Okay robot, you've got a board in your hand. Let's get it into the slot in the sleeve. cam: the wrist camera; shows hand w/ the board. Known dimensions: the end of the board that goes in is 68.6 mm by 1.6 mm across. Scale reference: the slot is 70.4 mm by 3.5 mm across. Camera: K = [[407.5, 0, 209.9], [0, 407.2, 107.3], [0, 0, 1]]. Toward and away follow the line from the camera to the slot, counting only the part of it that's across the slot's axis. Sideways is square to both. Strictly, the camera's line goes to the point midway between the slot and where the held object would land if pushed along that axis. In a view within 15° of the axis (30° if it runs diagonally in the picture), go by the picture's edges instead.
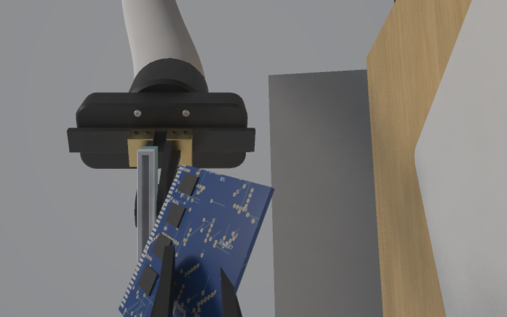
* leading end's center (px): (152, 233)
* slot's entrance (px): (145, 229)
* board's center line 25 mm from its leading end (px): (175, 250)
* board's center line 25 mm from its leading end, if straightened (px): (145, 253)
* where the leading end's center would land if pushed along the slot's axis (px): (153, 229)
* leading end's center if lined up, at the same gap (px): (143, 233)
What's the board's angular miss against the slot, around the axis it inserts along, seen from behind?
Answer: 26 degrees clockwise
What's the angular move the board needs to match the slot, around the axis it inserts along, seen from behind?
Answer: 26 degrees counterclockwise
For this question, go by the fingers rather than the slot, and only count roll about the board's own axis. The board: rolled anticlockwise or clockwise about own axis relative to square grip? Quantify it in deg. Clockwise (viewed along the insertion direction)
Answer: 26° clockwise
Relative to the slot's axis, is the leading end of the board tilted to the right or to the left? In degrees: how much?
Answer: 26° left
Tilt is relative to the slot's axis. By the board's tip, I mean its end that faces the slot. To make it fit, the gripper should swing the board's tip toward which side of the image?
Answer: Right
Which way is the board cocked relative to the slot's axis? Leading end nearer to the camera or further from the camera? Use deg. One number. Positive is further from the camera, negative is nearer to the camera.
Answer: 11
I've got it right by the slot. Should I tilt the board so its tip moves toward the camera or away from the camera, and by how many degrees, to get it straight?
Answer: Tip toward the camera, 11°
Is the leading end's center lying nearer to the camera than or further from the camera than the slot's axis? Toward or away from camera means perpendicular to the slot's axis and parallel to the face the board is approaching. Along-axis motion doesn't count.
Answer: nearer
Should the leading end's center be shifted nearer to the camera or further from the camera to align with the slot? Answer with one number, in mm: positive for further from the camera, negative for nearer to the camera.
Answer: 1.5
